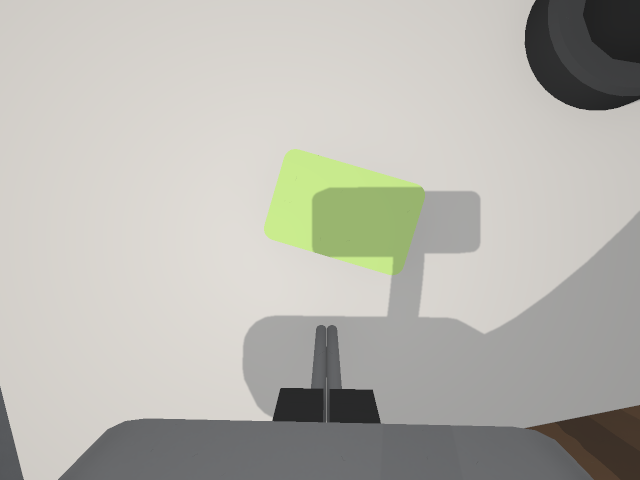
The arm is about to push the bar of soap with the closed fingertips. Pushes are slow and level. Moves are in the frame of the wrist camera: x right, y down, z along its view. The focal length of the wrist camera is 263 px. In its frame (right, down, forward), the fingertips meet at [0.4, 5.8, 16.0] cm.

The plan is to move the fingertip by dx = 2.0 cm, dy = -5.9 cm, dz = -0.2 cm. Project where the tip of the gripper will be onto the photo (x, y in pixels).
[359, 238]

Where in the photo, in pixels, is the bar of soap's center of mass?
[342, 213]

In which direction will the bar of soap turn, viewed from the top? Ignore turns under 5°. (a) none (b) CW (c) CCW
c
